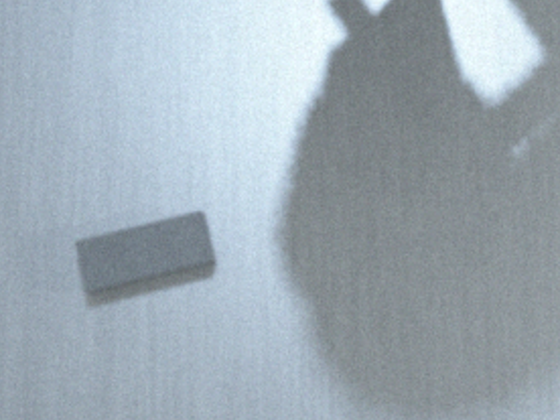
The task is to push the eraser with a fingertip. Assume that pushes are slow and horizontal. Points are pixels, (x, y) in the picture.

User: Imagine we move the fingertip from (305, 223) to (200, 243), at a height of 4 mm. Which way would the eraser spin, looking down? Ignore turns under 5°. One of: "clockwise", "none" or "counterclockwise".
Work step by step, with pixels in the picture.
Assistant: In the picture, it goes mostly left.
The center of mass is at (146, 252).
The push's line passes through the center of mass.
Pushing left, through the center of mass, slides it with almost no turn.
Answer: none
